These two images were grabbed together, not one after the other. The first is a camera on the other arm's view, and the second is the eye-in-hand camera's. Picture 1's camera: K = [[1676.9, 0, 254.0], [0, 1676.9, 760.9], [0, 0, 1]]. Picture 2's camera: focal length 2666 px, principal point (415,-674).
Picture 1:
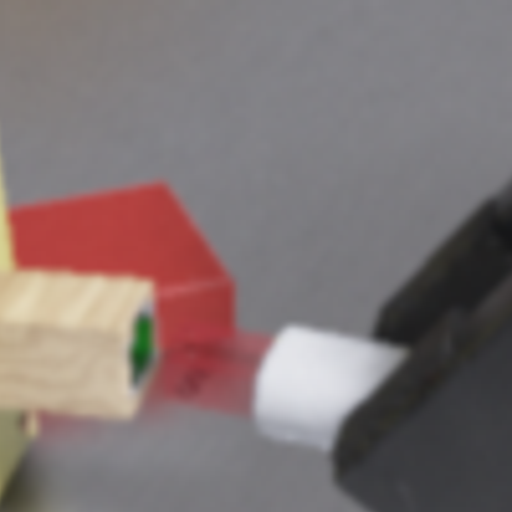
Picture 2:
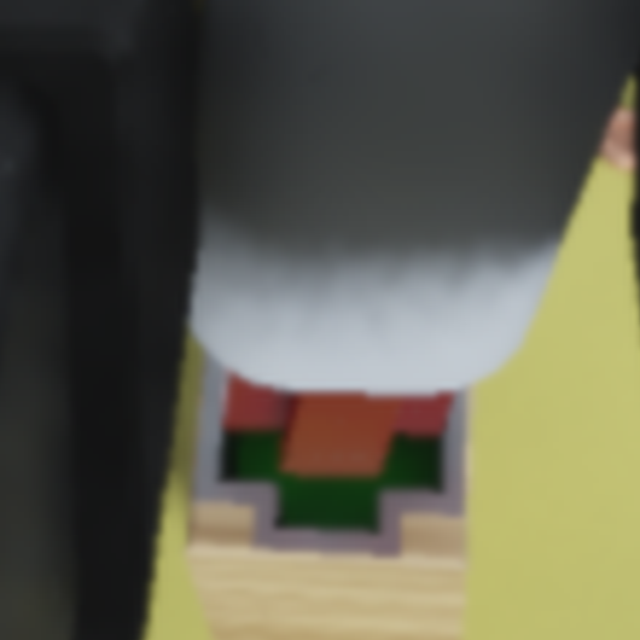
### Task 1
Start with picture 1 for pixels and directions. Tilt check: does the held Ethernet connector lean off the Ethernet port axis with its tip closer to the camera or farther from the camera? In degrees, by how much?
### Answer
3 deg farther
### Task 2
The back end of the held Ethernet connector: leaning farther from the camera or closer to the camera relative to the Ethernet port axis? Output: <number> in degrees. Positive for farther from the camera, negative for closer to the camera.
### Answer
-3
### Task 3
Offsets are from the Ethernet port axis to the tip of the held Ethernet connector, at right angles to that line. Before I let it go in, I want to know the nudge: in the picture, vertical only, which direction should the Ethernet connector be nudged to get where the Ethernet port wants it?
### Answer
Up
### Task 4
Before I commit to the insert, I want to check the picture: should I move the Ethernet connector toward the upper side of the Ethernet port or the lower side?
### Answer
Move it toward the upper side in the picture.
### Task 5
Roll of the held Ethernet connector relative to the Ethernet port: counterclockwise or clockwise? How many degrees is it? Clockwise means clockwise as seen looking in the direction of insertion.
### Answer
3 deg counterclockwise
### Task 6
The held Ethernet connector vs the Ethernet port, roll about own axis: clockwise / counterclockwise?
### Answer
Counterclockwise
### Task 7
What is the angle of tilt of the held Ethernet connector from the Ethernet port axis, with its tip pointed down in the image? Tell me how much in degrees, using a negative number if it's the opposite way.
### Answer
-6
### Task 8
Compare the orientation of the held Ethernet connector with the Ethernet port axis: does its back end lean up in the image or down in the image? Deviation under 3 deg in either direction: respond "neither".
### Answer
Down
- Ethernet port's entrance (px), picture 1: (141,350)
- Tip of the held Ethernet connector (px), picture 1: (177,360)
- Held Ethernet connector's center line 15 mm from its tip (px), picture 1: (273,379)
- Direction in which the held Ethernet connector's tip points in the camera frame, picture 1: [-0.94, -0.25, 0.23]
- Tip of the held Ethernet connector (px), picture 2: (332,366)
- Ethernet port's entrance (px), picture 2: (334,416)
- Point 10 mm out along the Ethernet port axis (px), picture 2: (329,366)
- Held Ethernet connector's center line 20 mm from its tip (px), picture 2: (367,229)
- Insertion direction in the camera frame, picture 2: [0.00, 0.59, 0.81]
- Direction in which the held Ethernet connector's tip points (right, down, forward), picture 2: [-0.11, 0.63, 0.77]
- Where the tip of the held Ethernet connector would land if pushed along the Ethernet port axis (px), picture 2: (334,394)
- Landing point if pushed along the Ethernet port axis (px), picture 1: (142,357)
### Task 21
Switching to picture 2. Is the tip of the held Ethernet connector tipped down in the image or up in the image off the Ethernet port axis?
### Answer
Down
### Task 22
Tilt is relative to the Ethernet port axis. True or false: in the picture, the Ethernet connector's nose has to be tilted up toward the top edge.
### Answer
True
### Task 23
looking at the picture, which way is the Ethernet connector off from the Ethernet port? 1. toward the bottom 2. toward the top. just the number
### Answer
2
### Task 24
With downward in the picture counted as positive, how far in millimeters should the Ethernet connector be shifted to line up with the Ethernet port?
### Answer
+1 mm
